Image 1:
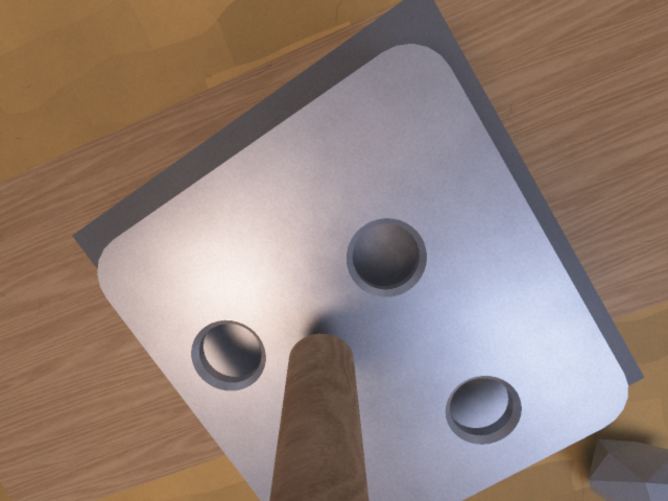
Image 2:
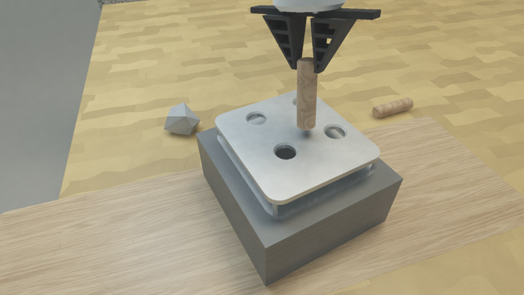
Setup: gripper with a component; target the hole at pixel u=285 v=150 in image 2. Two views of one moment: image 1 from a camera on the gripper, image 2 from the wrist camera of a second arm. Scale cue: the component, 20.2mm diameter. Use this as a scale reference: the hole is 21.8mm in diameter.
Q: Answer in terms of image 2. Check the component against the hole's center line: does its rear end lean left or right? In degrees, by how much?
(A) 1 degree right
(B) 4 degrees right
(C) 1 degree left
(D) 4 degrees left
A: D

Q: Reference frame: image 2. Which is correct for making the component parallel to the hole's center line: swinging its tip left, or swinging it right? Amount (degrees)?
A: left, 4 degrees

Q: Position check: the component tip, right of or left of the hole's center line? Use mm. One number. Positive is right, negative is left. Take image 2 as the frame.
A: 18.8

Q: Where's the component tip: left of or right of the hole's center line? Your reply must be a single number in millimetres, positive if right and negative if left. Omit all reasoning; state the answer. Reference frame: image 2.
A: 18.8

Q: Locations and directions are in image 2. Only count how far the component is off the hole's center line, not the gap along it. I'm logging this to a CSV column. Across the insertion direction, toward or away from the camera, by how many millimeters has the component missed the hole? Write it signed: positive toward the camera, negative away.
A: -31.2

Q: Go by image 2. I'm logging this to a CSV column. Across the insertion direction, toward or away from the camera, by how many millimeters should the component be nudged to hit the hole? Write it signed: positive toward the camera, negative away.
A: 31.2

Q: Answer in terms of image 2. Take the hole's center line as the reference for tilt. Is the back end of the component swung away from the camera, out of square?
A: Yes

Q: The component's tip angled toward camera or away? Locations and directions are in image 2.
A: toward

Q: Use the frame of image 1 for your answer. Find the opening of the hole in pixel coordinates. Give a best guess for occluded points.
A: (386, 258)

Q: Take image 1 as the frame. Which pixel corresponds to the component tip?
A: (321, 356)

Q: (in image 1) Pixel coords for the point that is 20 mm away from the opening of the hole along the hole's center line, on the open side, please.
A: (394, 272)

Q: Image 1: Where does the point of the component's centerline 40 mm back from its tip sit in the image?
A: (319, 475)

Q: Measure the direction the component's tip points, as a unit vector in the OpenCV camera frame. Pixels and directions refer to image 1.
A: [-0.02, -0.39, 0.92]

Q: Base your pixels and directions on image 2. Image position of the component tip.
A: (306, 126)

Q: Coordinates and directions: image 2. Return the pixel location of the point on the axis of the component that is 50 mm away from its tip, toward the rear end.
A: (307, 81)

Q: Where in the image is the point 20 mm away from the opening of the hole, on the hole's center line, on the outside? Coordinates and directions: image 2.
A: (286, 135)

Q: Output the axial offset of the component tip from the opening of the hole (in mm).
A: 8.0 mm

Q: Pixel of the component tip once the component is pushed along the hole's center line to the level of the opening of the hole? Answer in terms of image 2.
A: (305, 132)

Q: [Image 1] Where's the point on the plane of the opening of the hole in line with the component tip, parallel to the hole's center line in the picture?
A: (323, 345)

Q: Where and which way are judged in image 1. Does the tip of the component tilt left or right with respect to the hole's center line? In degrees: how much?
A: left, 2 degrees

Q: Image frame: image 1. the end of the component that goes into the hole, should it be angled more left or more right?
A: right
